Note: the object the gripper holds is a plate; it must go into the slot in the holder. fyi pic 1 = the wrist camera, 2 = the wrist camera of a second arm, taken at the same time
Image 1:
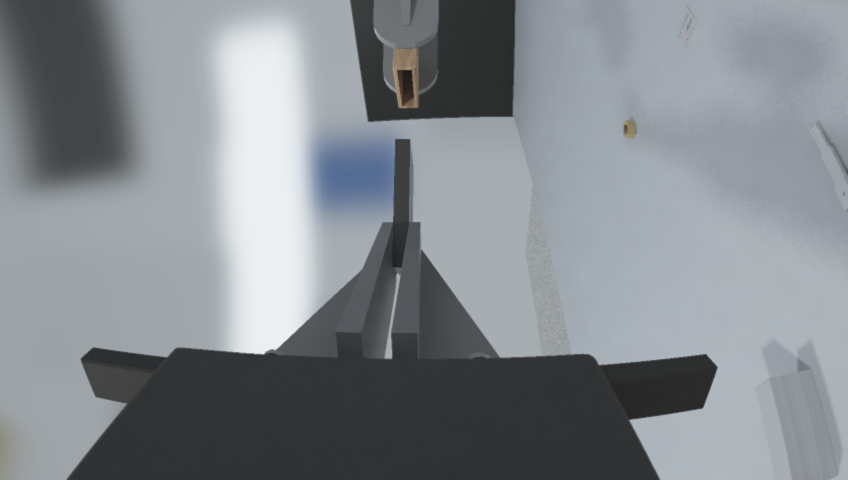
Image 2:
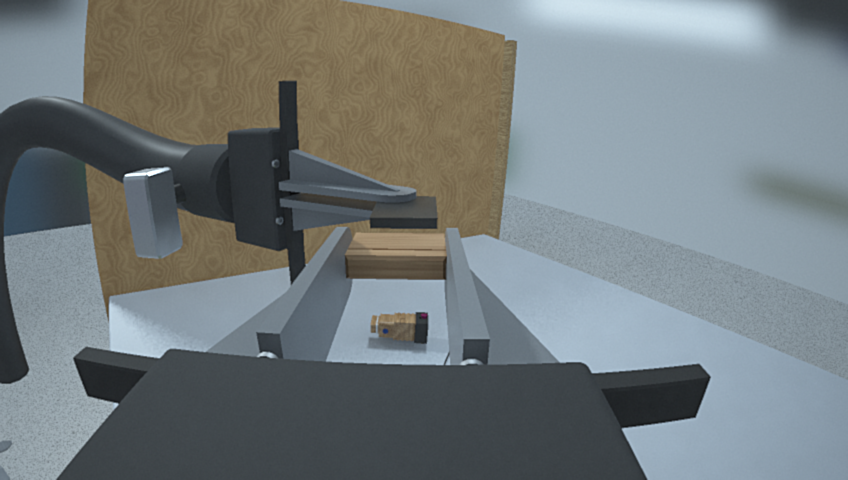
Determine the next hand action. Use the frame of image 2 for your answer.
It's lined up and straight, so slide it straight in.
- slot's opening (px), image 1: [406, 89]
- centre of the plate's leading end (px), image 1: [405, 154]
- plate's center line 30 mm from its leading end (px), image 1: [403, 236]
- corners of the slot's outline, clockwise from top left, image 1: [396, 70], [411, 69], [414, 106], [402, 106]
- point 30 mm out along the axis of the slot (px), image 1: [405, 163]
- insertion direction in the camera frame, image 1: [0.00, -0.99, 0.16]
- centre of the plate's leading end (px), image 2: [403, 223]
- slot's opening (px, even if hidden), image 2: [400, 243]
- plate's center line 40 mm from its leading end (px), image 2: [407, 201]
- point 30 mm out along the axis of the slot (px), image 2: [404, 221]
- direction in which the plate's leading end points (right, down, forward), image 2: [-0.02, 0.32, -0.95]
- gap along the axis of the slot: 27 mm
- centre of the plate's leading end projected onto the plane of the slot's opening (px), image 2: [399, 243]
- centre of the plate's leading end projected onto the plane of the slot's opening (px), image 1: [406, 89]
